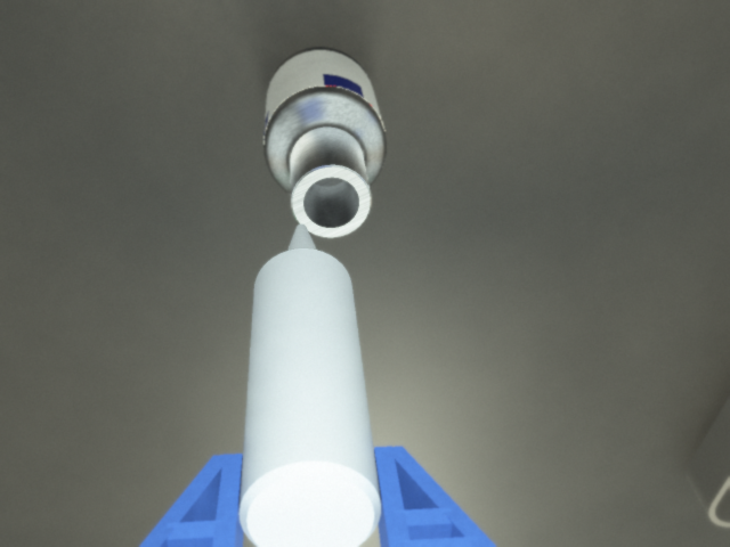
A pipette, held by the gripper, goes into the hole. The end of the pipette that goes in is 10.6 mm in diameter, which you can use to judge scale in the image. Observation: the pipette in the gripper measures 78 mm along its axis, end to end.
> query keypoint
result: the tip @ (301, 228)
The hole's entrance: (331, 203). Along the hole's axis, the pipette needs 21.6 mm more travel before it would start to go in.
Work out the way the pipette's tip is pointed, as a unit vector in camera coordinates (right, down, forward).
[-0.08, -0.52, 0.85]
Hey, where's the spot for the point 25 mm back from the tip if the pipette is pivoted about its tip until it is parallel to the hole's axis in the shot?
(303, 293)
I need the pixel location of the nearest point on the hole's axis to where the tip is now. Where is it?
(336, 248)
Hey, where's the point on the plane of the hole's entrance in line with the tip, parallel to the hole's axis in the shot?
(299, 184)
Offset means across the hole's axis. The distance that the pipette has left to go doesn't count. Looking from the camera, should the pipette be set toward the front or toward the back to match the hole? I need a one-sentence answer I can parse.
It should be set toward the back.
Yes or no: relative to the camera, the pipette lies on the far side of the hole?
No
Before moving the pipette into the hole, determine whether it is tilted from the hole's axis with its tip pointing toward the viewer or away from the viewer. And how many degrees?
0.0°
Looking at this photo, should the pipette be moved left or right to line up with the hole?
It should be moved right.
